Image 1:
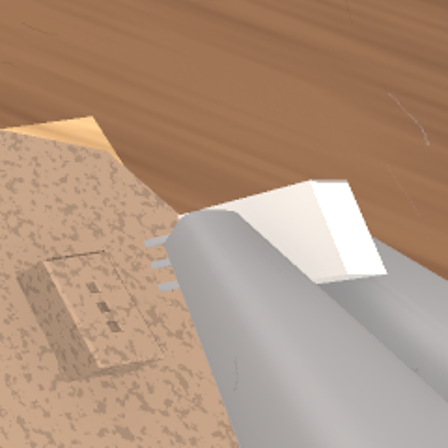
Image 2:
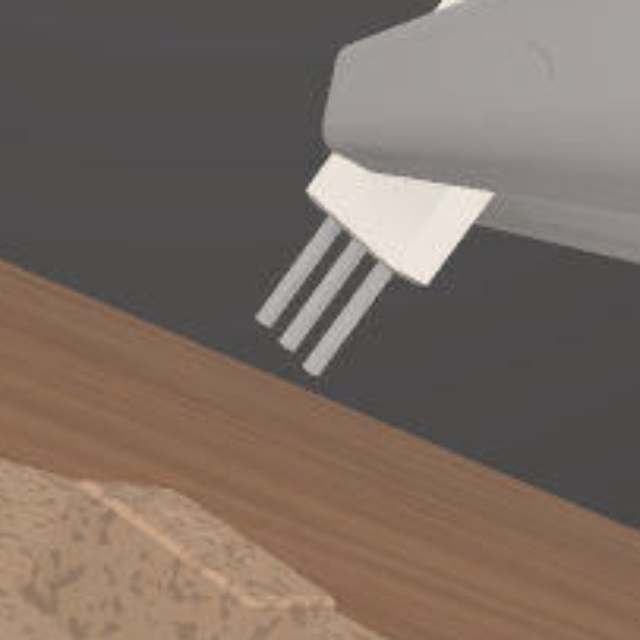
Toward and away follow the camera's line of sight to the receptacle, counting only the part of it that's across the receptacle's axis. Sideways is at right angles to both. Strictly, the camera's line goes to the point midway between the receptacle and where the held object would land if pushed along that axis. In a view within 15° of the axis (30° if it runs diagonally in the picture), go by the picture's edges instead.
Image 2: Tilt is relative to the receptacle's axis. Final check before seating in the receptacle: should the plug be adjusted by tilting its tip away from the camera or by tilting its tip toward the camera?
It should be adjusted by tilting its tip 6° toward the camera.
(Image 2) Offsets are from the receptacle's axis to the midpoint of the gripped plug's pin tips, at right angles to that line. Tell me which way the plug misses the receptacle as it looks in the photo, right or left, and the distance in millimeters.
Left, 1.0 millimeters
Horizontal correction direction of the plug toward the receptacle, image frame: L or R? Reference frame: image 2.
R
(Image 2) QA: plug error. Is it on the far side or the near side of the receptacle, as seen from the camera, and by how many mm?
Far side, 0.7 mm
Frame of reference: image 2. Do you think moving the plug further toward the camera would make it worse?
No
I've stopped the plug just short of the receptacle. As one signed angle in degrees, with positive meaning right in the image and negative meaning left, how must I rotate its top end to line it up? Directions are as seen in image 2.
-9°
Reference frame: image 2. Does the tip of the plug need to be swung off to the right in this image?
Yes.
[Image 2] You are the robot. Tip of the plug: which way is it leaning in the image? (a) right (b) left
b
